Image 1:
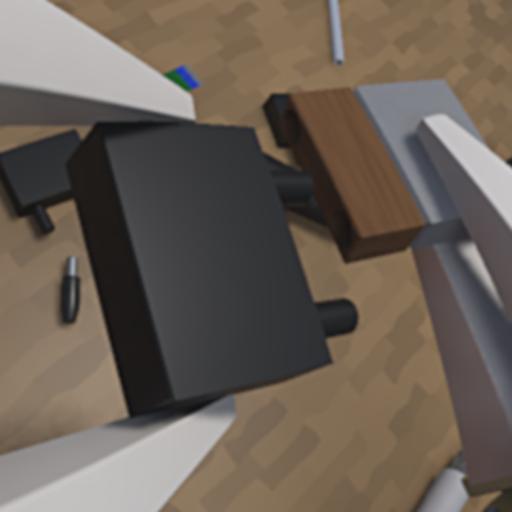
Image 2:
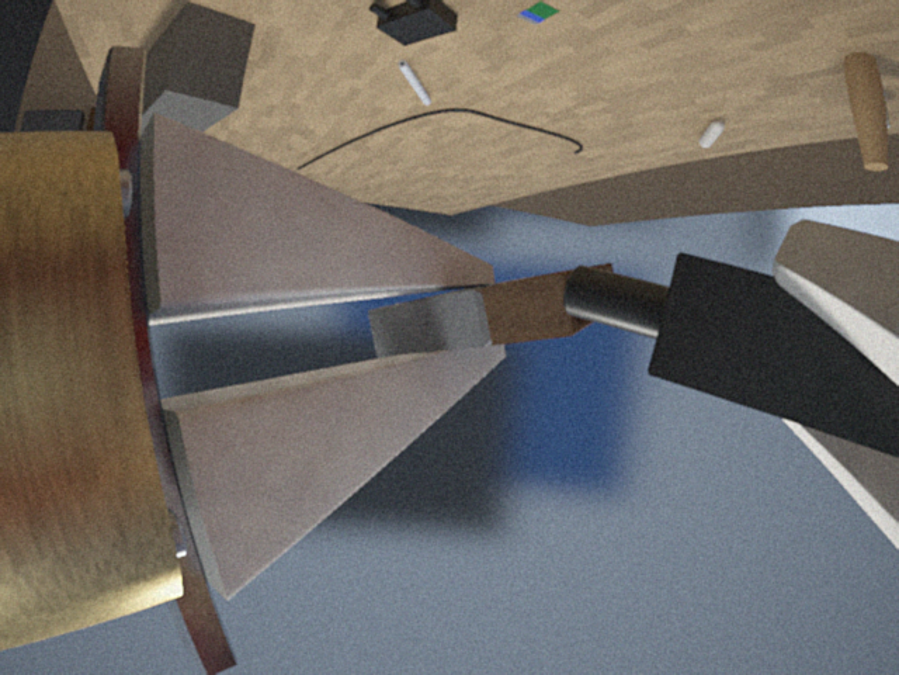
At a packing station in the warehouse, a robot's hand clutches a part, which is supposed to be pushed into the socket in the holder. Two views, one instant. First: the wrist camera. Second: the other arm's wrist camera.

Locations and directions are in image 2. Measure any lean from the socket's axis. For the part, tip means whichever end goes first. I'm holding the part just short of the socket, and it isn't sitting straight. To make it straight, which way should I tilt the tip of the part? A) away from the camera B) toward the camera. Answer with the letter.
B
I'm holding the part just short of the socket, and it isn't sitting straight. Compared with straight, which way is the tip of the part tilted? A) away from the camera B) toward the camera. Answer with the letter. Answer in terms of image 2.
A
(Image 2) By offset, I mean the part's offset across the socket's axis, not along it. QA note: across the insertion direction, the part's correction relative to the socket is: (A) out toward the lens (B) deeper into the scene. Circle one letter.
B
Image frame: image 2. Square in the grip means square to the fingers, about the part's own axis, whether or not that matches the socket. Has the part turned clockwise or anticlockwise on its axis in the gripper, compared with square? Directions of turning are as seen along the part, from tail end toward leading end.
anticlockwise
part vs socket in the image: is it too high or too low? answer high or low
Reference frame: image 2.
low
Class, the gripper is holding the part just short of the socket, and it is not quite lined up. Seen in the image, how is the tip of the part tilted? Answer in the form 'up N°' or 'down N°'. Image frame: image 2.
up 22°
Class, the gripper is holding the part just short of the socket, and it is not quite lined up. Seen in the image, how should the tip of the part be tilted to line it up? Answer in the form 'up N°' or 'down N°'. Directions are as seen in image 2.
down 22°
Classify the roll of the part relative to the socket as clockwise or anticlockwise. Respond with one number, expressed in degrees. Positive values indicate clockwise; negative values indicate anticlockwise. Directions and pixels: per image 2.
+11
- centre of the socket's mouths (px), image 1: [316, 175]
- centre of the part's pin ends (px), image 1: [325, 250]
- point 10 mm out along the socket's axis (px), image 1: [272, 182]
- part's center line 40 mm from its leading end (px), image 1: [148, 264]
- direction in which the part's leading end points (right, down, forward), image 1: [0.85, -0.10, 0.52]
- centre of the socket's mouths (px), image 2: [596, 292]
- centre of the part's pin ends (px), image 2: [599, 296]
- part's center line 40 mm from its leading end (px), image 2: [838, 366]
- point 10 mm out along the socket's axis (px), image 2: [645, 285]
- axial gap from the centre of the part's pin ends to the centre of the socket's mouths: 0.005 m
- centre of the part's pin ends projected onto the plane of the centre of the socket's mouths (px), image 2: [570, 300]
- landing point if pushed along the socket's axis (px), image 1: [347, 245]
